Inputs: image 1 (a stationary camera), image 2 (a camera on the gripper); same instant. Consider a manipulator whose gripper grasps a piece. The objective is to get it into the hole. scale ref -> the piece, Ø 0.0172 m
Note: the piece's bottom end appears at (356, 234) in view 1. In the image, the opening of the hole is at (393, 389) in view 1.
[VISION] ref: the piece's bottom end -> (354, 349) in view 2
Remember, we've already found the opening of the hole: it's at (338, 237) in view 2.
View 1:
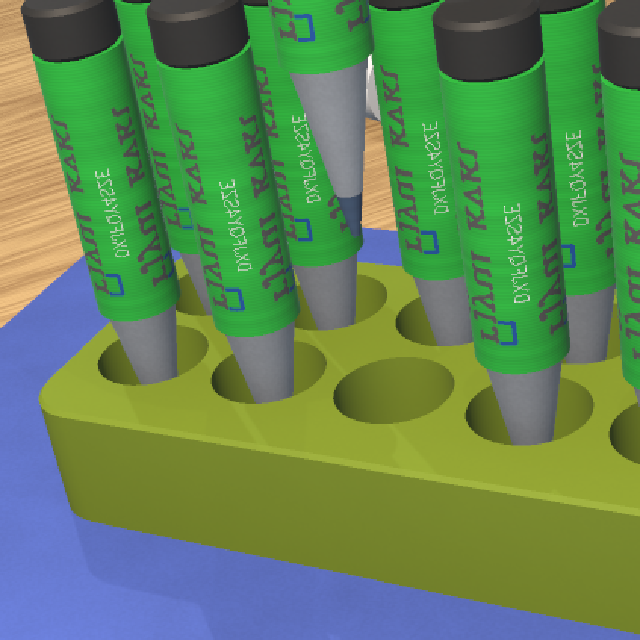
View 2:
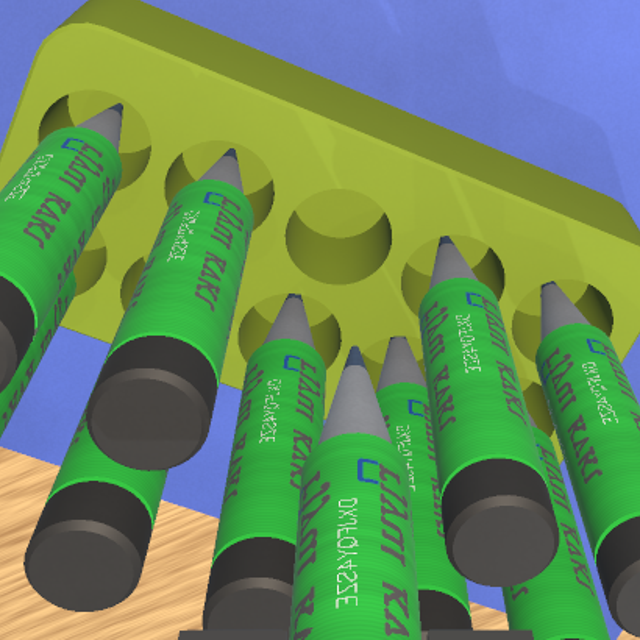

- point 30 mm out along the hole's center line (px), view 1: (371, 252)
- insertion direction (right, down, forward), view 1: [0.18, 0.82, 0.55]
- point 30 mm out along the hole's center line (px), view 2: (336, 310)
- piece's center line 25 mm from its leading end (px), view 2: (355, 432)
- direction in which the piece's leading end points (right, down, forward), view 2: [-0.04, -0.32, 0.95]
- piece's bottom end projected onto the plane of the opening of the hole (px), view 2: (354, 274)
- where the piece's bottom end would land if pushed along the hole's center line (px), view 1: (377, 366)

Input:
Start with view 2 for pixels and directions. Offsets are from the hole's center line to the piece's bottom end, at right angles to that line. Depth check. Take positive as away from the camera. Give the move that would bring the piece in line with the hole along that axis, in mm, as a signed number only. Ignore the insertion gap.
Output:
-9

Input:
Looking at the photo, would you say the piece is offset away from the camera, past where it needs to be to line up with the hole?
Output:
Yes
